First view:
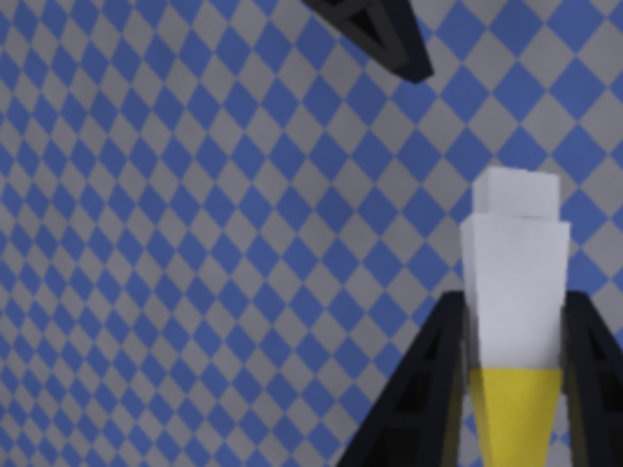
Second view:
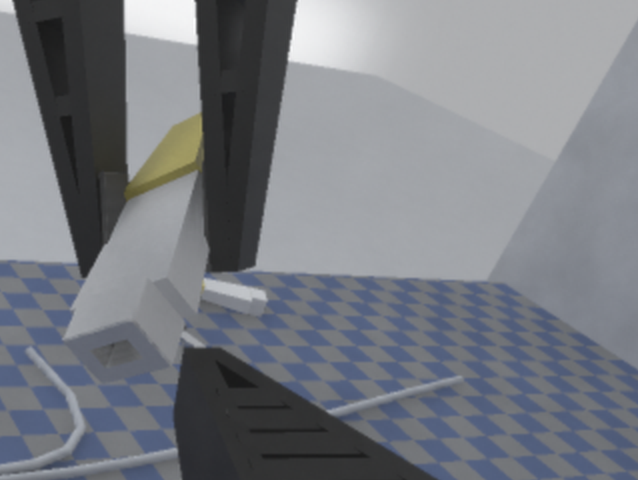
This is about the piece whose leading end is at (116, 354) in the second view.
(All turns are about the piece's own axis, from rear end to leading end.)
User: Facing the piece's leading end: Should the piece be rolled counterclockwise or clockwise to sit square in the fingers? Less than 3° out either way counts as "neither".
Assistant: clockwise
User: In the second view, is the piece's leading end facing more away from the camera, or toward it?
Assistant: toward
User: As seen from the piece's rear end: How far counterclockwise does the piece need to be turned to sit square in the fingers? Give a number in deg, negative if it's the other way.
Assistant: 20
